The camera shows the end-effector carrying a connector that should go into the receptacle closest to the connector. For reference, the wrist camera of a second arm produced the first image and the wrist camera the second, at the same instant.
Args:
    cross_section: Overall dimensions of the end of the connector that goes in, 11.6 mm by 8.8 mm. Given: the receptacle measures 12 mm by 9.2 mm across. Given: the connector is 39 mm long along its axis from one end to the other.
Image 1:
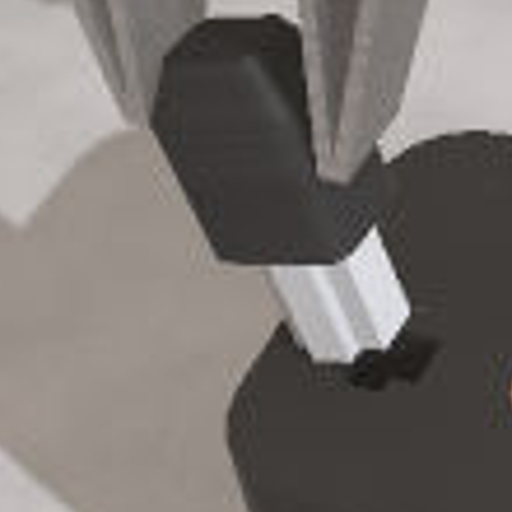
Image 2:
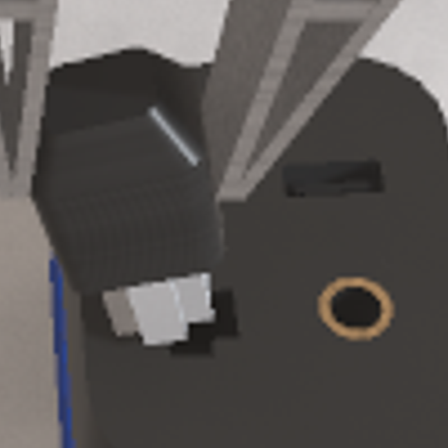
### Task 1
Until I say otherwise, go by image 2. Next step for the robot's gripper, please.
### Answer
Tilt the connector's upper end 15° right, pivoting on its bottom. Move the connector 3 mm right. Then guide it straight in.
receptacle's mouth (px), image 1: (381, 351)
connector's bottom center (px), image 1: (355, 331)
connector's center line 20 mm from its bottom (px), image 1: (291, 189)
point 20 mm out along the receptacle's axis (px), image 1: (355, 224)
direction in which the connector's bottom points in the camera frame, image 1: [0.22, 0.78, 0.59]
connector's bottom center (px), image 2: (162, 305)
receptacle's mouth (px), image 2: (187, 315)
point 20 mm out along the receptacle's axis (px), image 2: (210, 224)
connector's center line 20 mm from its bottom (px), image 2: (133, 208)
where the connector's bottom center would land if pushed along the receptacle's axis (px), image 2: (161, 313)
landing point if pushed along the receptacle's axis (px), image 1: (357, 341)
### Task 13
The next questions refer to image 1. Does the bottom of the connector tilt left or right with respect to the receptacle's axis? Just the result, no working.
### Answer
right
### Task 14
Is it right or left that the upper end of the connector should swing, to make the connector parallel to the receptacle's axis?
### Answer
right
